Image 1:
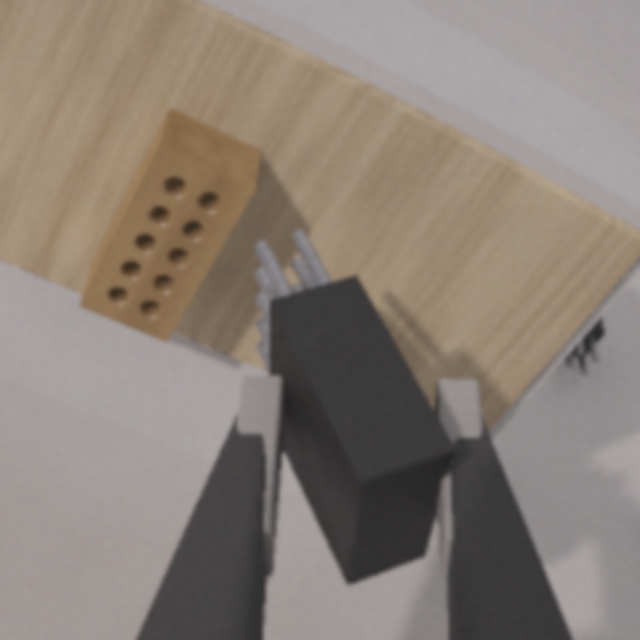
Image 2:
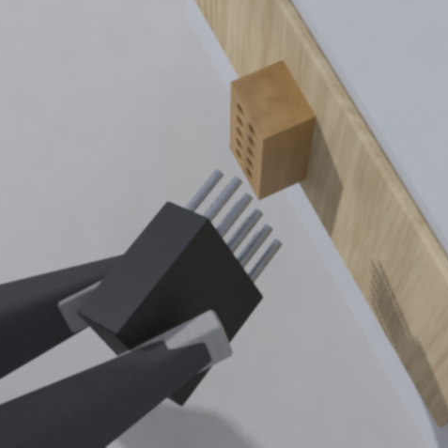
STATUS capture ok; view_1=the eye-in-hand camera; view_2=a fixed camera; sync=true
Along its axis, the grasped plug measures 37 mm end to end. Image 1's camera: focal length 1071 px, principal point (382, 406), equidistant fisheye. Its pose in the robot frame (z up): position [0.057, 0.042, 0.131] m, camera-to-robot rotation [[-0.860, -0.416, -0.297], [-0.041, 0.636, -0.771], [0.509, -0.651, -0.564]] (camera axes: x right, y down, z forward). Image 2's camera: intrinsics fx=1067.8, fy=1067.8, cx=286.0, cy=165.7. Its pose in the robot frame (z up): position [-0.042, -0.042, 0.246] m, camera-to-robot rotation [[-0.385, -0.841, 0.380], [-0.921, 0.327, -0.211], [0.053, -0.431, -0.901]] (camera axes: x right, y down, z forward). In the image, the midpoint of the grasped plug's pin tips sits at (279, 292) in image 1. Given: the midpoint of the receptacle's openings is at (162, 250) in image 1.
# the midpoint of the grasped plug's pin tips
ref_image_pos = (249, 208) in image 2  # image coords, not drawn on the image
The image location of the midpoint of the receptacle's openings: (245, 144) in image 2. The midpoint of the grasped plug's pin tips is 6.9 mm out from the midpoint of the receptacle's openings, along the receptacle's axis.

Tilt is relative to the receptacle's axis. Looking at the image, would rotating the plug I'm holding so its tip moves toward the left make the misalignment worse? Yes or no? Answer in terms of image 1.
Yes
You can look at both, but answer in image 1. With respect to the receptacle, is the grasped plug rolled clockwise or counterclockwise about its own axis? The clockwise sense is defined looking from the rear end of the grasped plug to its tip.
counterclockwise
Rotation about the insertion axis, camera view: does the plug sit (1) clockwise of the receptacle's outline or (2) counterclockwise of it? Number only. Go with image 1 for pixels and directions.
2
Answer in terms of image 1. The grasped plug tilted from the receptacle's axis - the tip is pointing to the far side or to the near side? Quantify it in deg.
10° to the near side
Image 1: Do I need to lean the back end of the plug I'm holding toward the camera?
Yes.
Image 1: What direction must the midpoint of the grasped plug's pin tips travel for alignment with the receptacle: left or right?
left
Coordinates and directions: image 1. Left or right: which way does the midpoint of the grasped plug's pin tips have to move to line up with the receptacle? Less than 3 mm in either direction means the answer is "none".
left
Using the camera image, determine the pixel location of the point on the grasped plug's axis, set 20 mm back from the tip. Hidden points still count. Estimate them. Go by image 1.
(338, 408)
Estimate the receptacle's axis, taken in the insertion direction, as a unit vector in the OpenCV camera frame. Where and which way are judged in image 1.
[-0.03, -0.67, 0.74]
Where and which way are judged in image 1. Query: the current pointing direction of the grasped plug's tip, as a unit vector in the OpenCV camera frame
[-0.42, -0.77, 0.48]
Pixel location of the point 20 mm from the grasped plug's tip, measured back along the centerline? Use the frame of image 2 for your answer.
(188, 287)
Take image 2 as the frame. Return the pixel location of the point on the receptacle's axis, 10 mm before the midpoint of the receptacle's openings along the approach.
(201, 163)
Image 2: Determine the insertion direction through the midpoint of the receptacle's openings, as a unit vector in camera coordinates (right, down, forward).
[0.89, -0.40, 0.24]
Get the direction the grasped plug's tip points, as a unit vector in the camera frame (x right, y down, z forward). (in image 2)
[0.57, -0.74, 0.36]
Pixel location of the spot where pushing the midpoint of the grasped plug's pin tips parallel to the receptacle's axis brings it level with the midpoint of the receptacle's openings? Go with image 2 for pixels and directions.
(281, 193)
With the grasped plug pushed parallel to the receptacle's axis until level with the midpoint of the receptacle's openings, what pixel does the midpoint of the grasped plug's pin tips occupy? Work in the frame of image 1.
(281, 263)
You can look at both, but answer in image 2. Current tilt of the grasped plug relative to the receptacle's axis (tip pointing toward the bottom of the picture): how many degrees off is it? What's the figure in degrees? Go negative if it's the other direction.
-26
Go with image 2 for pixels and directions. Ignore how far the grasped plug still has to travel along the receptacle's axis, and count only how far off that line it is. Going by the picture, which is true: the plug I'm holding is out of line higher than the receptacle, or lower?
lower
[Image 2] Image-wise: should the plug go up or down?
Up
